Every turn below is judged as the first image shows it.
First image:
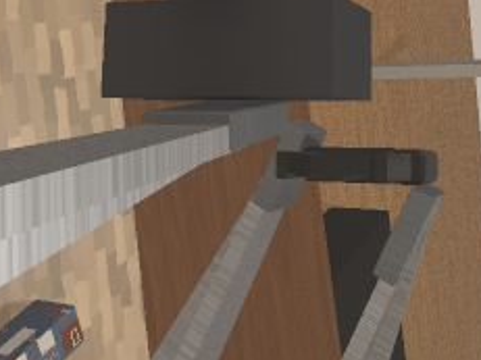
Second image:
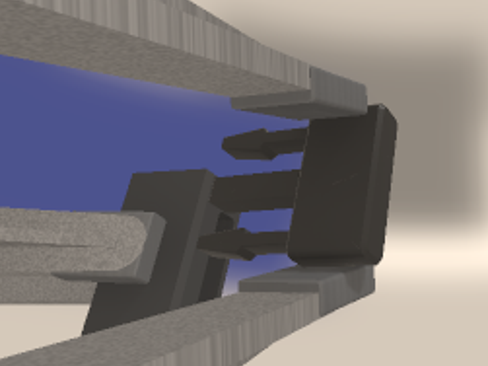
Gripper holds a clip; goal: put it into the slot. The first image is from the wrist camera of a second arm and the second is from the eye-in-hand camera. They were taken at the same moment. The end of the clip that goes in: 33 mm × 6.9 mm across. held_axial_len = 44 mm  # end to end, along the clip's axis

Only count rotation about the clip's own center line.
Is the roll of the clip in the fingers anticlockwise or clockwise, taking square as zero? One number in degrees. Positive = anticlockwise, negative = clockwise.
25
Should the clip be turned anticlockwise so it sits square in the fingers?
no
